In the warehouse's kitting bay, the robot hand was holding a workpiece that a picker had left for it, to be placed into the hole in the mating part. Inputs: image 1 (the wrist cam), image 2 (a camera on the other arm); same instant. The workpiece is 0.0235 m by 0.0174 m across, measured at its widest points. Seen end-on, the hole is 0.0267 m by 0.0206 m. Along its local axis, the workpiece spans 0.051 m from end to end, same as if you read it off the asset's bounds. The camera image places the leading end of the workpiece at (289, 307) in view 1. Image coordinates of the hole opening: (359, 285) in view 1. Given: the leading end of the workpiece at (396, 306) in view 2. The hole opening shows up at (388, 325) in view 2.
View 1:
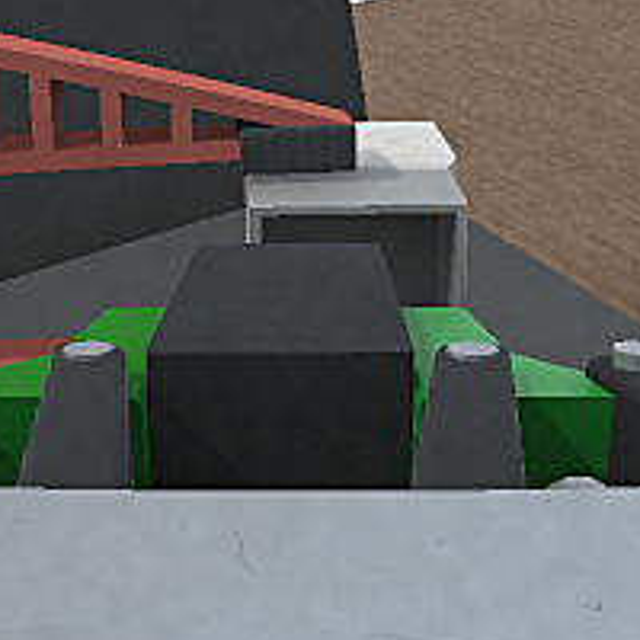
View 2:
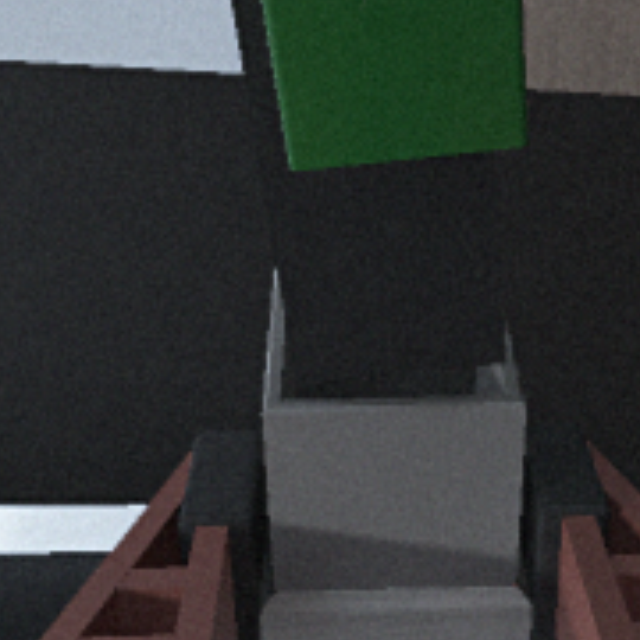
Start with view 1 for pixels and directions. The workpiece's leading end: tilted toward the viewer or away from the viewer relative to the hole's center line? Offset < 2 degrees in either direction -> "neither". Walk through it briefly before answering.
If it were straight, the workpiece would be seen about 19° from end-on
It's seen about 14° from end-on
Its rear end leans 19 - 14 = 5° toward the viewer, so its leading end points away from the viewer
=> Away

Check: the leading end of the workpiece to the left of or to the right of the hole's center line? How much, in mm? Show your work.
Leading end at (289, 307), hole at (359, 285)
Gap along the axis ≈ 7.4 mm
Pushed straight in, it lands at (289, 289)
Its miss has a component of 69.3 px to the left
Scale that way ≈ 7.22 px/mm
Offset = 69.3 / 7.22 = 9.6 mm
=> Left, 9.6 mm
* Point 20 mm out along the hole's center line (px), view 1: (367, 337)
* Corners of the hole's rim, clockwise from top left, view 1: (260, 215), (456, 212), (452, 352), (264, 356)
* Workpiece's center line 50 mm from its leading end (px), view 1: (280, 440)
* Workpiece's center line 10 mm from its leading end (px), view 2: (385, 204)
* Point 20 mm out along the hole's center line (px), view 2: (387, 132)
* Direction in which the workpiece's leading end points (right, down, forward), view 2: [0.11, 0.83, 0.55]
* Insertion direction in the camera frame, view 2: [0.01, 0.84, 0.54]
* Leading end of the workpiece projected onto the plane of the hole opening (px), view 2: (397, 376)
